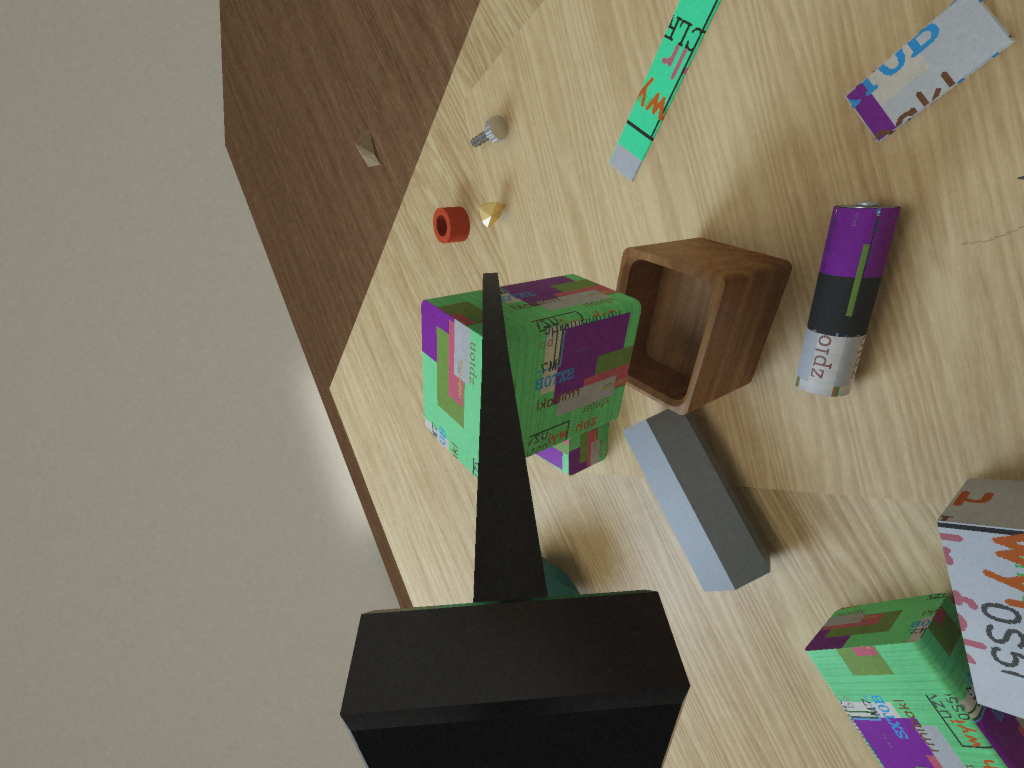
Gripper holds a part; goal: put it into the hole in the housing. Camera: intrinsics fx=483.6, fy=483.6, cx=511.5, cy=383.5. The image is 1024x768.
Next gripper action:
It's lined up and straight, so guide it straight in.
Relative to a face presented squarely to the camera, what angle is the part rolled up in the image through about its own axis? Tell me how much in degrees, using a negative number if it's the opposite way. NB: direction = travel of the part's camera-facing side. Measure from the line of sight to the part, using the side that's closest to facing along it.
-34.7
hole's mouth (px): [654, 331]
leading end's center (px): [592, 346]
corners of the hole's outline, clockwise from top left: [629, 256], [715, 285], [680, 406], [608, 366]
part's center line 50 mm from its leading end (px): [473, 382]
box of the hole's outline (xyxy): [608, 256, 715, 406]
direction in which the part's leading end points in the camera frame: [0.79, -0.25, 0.56]
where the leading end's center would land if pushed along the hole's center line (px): [656, 327]
